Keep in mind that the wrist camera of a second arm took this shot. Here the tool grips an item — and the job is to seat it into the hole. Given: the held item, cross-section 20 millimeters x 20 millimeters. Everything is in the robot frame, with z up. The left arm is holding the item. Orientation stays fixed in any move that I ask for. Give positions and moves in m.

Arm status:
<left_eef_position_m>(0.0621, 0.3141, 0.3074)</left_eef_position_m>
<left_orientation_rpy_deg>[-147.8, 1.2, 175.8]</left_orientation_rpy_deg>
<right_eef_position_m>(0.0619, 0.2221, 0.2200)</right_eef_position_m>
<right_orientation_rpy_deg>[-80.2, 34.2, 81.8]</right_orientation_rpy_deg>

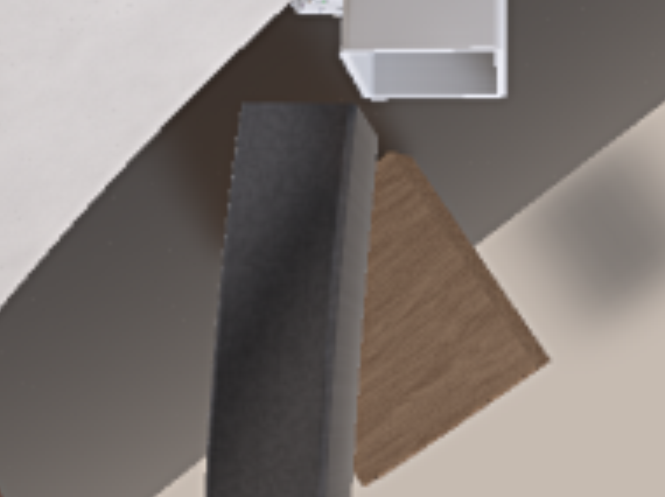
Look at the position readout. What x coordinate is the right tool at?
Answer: 0.0619 m
